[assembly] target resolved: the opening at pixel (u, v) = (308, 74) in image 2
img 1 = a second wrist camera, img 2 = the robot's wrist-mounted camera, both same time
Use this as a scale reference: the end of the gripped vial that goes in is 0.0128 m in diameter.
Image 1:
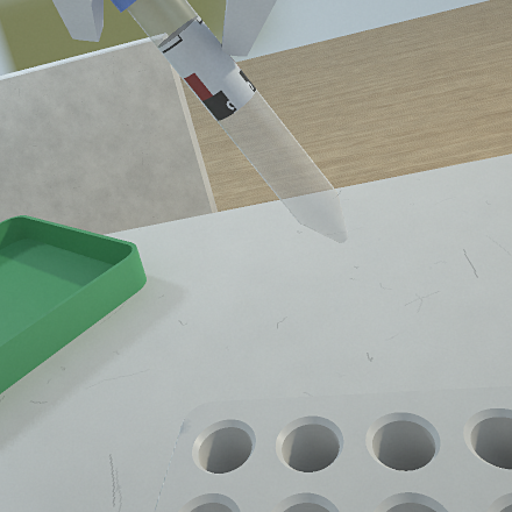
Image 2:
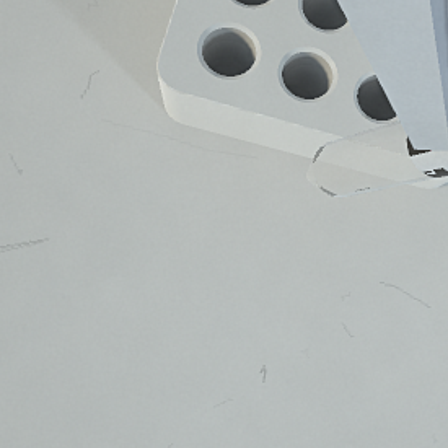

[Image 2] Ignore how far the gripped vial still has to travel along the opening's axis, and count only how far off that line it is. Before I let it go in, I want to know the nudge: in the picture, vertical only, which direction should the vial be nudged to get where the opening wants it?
Up
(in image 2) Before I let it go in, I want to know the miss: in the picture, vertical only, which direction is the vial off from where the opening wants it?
Down
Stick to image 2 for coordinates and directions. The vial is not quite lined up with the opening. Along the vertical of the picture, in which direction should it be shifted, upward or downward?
Upward
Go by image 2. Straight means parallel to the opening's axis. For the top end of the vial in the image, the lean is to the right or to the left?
right
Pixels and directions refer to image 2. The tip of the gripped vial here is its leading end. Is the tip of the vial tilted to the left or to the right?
The tip is tilted to the left.
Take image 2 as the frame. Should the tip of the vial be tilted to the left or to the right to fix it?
The tip should be tilted to the right.
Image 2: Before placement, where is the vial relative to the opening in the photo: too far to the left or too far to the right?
It's too far to the left.
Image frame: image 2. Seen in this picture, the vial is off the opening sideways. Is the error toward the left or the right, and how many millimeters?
Toward the left, 1.0 mm
